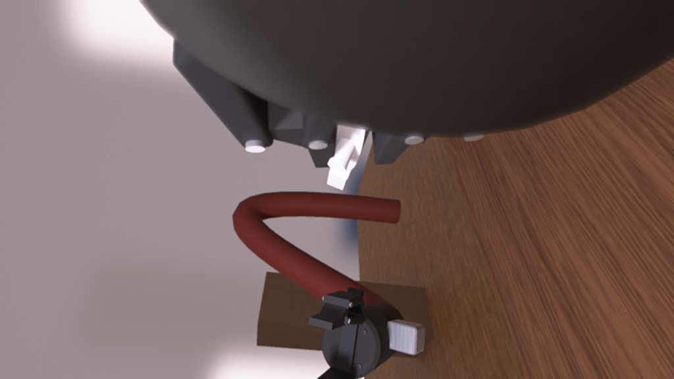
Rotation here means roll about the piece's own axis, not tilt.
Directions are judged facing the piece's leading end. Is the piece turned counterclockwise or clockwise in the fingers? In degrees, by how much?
26.0° counterclockwise
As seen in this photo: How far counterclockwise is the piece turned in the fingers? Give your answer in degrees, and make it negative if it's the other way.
-26.0
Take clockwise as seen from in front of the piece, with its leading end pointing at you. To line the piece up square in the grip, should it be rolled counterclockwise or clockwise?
clockwise
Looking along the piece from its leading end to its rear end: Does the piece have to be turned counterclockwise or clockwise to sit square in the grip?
clockwise
